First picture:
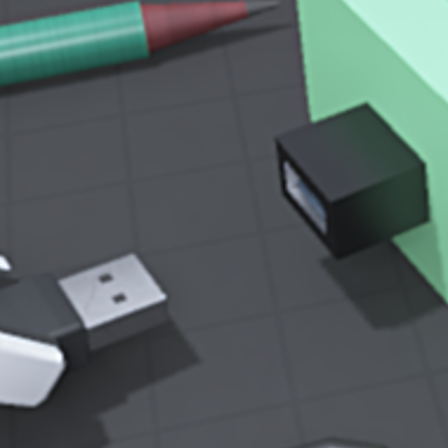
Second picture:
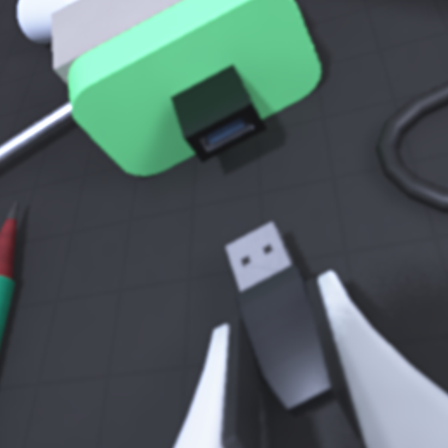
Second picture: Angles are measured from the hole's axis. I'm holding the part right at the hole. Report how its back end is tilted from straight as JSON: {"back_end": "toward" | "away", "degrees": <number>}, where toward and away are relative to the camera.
{"back_end": "toward", "degrees": 3}
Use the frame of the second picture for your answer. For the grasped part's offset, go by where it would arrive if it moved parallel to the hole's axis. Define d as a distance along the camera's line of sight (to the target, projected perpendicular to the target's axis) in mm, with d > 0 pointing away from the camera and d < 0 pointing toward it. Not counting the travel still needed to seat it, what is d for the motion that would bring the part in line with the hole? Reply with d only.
-9.3
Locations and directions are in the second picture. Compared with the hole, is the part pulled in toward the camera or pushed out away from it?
Pushed out
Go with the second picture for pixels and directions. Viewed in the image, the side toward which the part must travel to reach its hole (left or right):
Right
